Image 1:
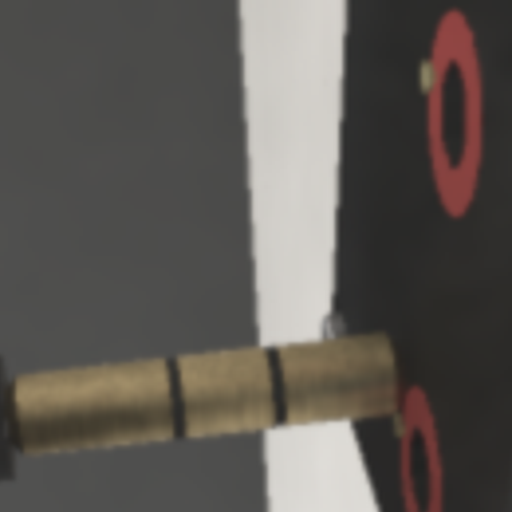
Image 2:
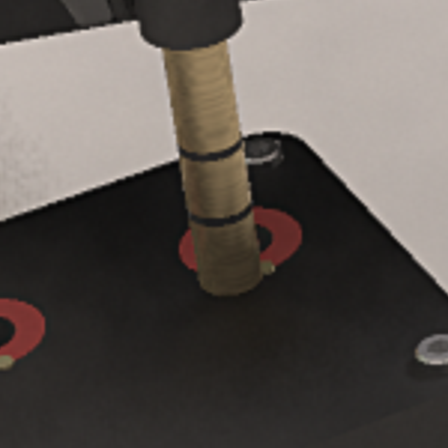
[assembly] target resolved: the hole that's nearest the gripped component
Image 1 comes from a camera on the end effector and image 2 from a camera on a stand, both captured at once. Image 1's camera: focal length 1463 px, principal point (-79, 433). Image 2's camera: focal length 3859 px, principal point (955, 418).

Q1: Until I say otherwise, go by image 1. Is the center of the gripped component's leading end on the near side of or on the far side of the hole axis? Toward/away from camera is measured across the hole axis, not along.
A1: far side
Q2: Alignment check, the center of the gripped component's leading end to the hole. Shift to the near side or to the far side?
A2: near side
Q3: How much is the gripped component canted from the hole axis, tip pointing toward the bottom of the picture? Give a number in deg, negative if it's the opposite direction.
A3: -2.6
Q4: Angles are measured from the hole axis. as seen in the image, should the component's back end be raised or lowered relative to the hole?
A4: it should be raised.
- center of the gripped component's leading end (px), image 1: (400, 372)
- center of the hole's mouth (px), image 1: (420, 472)
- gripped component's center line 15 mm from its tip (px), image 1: (201, 395)
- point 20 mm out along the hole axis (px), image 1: (146, 489)
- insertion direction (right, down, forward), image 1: [0.99, -0.07, -0.12]
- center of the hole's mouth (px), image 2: (240, 242)
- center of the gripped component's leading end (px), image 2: (232, 285)
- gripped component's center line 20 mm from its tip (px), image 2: (205, 115)
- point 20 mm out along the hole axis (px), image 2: (208, 77)
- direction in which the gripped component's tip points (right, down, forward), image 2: [0.03, 0.82, 0.57]
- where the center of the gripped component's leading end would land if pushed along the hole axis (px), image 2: (232, 287)
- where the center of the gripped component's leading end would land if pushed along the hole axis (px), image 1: (403, 372)
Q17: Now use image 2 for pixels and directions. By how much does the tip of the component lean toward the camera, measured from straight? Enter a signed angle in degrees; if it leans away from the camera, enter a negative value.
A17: 1.8°
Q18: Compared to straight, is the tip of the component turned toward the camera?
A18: Yes
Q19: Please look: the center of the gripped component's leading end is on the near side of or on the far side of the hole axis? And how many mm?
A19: 8.1 mm to the near side
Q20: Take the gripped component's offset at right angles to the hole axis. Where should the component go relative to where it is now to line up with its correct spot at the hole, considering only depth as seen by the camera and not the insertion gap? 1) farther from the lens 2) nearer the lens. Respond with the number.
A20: 1
